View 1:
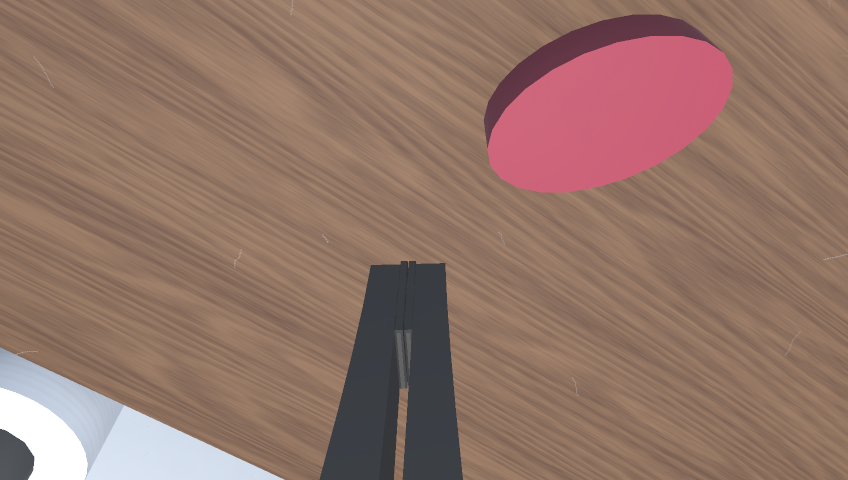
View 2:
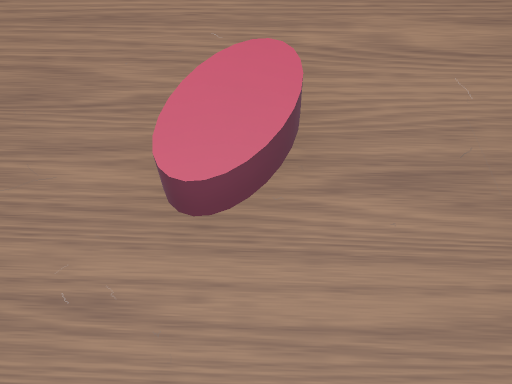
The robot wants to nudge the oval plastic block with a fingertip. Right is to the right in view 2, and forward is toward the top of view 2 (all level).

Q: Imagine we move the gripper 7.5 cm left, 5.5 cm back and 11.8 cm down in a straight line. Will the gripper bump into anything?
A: Yes.
